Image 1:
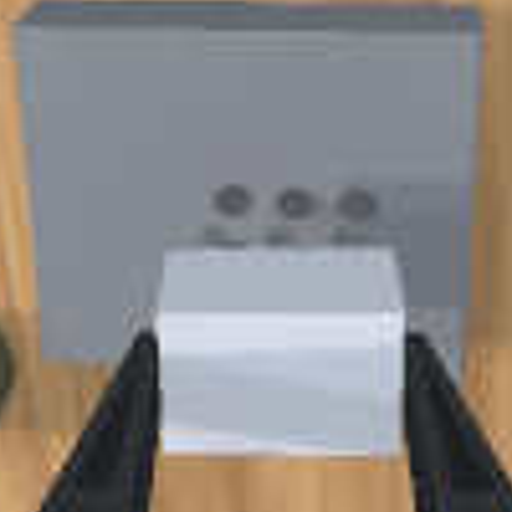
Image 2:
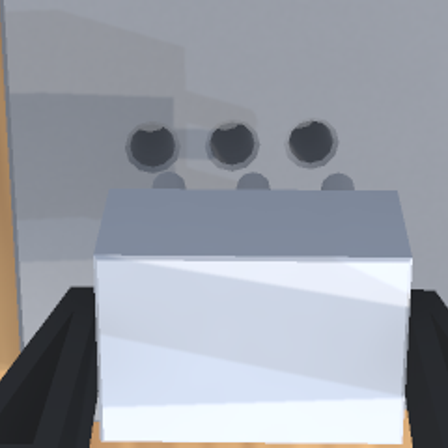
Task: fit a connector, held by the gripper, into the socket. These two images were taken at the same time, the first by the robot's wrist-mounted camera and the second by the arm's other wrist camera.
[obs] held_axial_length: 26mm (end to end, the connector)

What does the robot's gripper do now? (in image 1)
Swing the connector's rear end 5° to the left, pivoting on its leading end. Shift the connector 1.3 mm to the right. Then guide it straight in.
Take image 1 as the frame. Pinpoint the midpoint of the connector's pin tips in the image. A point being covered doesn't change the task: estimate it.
[279, 267]
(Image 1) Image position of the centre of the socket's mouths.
[296, 234]
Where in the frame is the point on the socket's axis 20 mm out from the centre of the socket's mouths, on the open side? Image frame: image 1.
[282, 316]
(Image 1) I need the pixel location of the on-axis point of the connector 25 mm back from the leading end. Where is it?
[280, 385]
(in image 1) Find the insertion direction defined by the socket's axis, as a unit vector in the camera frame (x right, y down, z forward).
[0.14, -0.37, 0.92]
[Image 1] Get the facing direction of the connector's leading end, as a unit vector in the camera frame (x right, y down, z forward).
[0.05, -0.36, 0.93]
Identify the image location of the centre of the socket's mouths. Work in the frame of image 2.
[232, 182]
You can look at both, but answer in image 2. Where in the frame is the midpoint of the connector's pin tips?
[252, 226]
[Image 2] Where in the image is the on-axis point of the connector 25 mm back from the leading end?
[251, 350]
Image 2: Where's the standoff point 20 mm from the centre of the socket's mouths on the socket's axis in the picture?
[249, 263]
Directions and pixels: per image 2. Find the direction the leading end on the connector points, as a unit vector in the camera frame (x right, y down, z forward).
[0.01, -0.40, 0.92]
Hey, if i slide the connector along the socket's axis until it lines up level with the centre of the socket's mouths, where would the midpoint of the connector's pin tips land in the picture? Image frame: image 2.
[244, 188]
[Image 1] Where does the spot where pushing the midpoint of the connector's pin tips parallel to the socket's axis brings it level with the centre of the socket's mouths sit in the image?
[286, 229]
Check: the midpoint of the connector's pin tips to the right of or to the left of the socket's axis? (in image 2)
Right
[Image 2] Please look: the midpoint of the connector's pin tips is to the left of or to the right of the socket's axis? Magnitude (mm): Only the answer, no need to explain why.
Right, 1.1 mm
